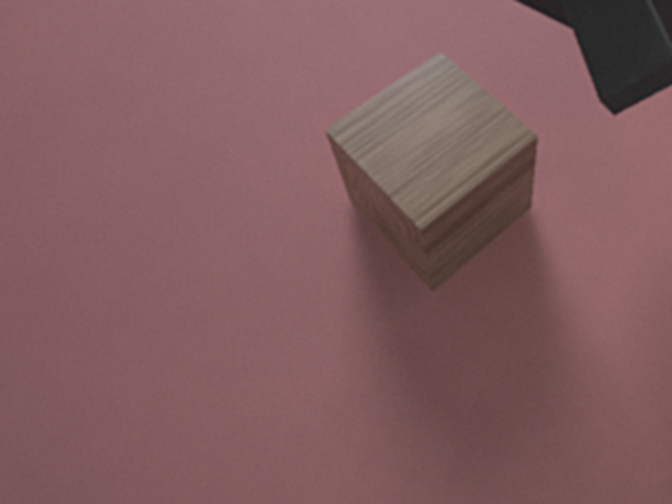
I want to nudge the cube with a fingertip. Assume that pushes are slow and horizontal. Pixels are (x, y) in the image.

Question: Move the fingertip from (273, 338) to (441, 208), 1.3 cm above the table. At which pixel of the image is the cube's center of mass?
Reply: (436, 171)

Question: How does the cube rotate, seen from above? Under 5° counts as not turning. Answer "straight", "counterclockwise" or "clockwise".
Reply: counterclockwise
